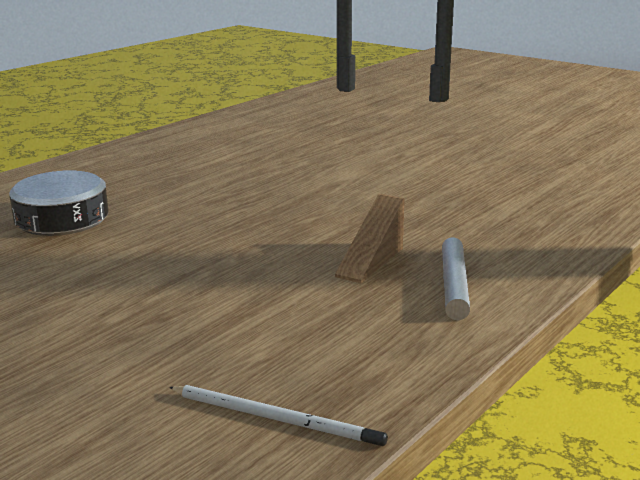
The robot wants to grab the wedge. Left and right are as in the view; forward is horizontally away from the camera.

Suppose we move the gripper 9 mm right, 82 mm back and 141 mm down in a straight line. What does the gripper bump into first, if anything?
The solid steel rod
